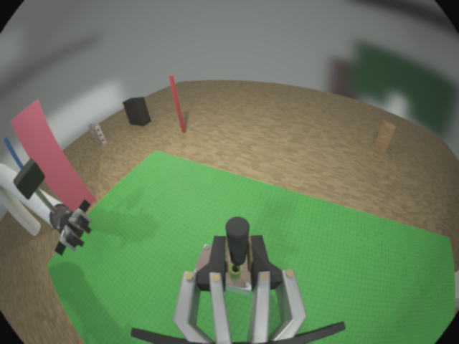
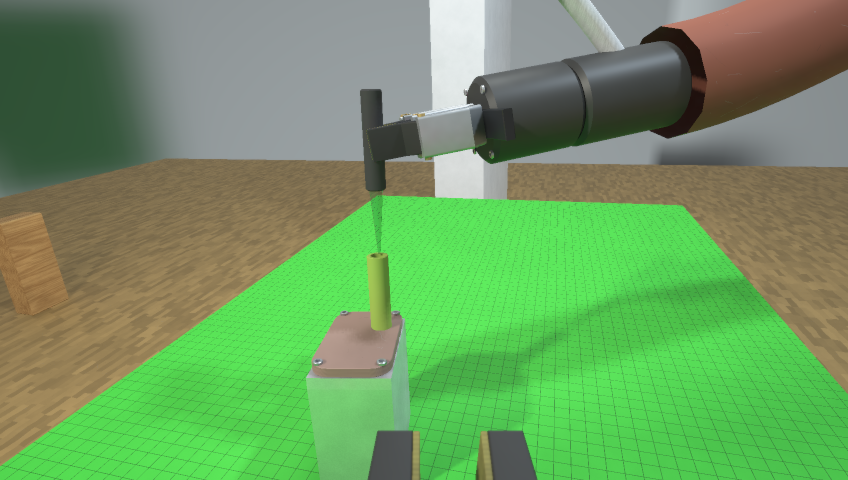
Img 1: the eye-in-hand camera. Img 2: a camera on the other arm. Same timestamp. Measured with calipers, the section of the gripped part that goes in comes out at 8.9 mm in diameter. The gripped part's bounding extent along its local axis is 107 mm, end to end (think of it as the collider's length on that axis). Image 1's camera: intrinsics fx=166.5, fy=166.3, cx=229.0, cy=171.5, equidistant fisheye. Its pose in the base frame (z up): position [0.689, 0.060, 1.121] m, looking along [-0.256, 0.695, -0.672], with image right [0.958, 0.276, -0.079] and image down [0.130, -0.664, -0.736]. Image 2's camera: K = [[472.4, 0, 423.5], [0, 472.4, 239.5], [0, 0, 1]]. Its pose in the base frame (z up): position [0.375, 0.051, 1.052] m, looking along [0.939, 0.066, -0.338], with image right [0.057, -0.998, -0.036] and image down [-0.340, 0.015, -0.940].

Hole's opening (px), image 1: (235, 268)
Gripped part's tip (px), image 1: (238, 269)
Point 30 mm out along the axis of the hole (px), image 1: (237, 261)
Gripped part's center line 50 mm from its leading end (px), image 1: (238, 256)
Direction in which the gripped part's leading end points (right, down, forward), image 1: [0.05, 0.72, 0.69]
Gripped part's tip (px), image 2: (379, 253)
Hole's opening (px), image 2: (377, 255)
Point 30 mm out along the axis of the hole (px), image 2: (374, 211)
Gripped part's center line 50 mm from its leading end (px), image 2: (375, 180)
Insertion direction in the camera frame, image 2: [0.03, 0.97, 0.26]
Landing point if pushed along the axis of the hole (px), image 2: (379, 254)
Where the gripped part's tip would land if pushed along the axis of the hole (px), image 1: (238, 269)
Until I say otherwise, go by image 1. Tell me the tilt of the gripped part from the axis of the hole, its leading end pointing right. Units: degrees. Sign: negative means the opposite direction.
3
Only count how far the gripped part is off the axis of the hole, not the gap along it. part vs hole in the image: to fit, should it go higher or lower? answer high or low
high
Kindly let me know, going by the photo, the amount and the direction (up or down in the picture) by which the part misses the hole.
Down, 1.7 mm
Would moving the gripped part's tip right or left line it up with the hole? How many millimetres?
Left, 2.5 mm
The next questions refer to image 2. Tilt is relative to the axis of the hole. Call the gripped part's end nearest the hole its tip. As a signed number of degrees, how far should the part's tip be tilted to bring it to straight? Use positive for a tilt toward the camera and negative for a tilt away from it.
+3°
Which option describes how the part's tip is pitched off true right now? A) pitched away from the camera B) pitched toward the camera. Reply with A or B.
A
